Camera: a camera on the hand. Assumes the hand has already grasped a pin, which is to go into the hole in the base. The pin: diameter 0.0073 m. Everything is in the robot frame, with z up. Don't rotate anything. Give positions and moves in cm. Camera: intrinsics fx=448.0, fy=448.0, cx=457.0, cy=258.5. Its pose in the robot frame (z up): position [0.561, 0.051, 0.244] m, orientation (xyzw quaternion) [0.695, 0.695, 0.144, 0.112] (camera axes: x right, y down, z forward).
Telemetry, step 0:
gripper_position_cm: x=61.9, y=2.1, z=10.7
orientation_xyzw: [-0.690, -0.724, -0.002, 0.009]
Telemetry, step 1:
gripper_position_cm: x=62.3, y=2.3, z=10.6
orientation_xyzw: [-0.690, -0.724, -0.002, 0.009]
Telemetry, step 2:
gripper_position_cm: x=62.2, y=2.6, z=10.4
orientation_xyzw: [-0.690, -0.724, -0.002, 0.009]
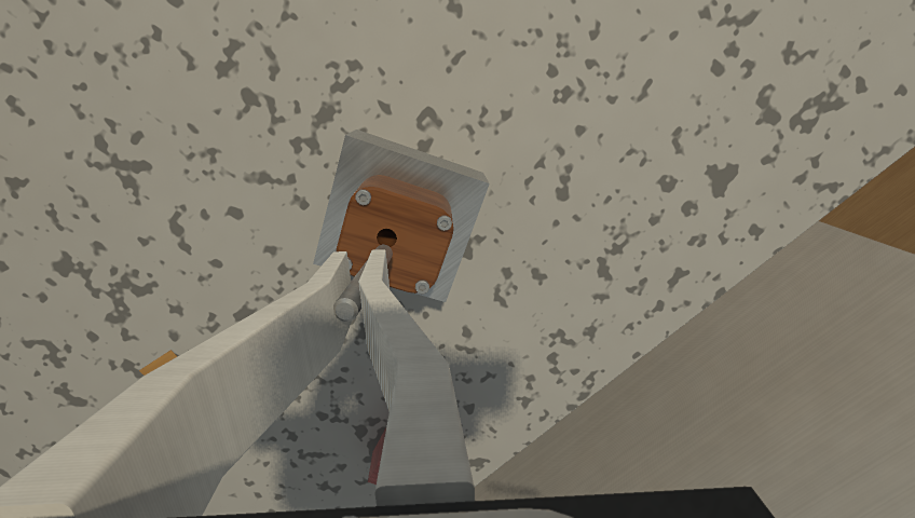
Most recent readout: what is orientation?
[-0.690, -0.724, -0.002, 0.009]

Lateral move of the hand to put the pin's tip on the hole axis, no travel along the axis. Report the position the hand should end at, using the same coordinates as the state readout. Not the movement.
x=61.9, y=2.6, z=10.4

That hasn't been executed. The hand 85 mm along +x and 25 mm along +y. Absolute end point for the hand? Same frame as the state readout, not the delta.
x=70.7, y=5.1, z=10.4

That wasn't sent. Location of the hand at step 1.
x=62.3, y=2.3, z=10.6

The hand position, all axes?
x=62.2, y=2.6, z=10.4
